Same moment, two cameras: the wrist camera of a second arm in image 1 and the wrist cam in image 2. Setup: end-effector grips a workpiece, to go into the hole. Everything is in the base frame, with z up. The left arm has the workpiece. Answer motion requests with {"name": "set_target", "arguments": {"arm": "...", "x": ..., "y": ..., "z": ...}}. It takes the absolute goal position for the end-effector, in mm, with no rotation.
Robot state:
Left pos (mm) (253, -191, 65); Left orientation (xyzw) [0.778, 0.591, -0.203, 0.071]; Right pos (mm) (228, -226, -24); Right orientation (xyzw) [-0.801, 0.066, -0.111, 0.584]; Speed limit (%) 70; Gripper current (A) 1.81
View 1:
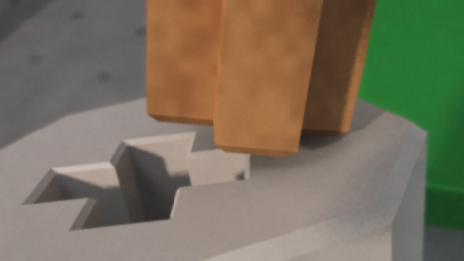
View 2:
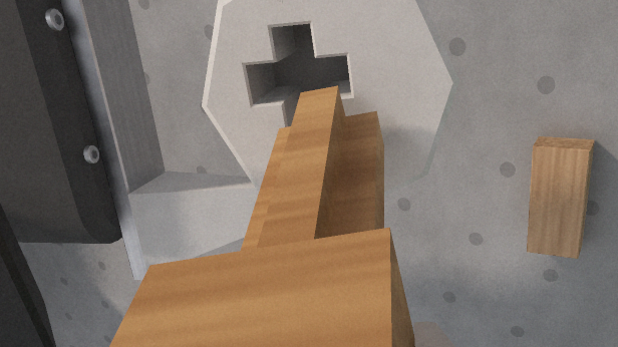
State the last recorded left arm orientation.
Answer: [0.778, 0.591, -0.203, 0.071]
